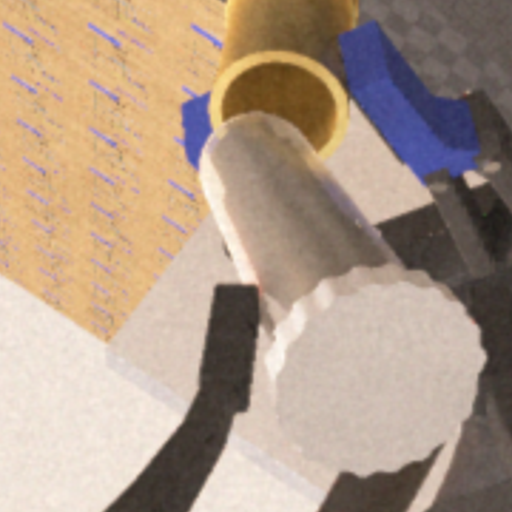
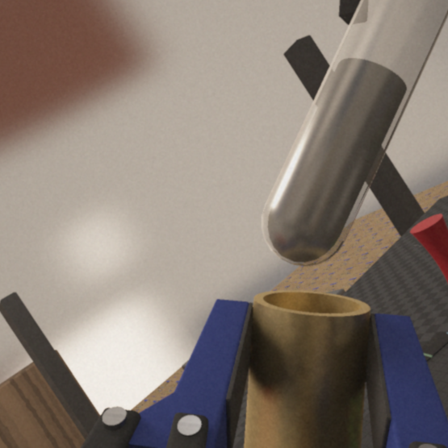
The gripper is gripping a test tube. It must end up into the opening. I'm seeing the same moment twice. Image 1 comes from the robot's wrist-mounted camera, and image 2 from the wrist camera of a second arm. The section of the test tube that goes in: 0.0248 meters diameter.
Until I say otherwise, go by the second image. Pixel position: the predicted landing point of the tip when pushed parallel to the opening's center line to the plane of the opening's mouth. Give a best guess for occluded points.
(284, 299)
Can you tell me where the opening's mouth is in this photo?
(311, 301)
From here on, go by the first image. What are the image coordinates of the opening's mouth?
(279, 114)
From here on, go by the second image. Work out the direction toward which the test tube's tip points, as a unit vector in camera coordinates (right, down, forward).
[-0.42, 0.90, -0.05]
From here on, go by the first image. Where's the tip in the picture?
(247, 153)
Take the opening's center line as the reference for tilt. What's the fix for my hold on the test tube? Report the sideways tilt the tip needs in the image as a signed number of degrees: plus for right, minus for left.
13.3°
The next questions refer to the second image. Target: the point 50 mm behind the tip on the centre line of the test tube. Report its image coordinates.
(359, 103)
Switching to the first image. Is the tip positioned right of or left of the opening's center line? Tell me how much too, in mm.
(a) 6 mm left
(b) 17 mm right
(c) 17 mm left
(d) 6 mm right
a
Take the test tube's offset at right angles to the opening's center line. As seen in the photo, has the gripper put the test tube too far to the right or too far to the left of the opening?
It has put it too far to the left.
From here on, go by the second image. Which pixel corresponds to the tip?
(286, 261)
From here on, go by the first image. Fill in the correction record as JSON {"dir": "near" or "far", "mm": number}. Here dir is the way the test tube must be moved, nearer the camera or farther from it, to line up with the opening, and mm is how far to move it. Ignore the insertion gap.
{"dir": "near", "mm": 5}
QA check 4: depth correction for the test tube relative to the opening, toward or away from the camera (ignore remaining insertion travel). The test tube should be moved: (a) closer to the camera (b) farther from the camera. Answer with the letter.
a
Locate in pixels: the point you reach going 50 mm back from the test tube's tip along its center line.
(295, 234)
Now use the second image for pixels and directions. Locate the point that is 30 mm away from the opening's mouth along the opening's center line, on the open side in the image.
(318, 195)
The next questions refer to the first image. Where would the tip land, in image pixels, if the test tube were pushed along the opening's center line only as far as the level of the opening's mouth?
(252, 128)
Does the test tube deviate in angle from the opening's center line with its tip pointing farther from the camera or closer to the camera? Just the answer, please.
Farther
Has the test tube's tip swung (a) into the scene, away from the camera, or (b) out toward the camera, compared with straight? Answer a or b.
a
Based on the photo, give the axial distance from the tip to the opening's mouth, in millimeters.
11 mm
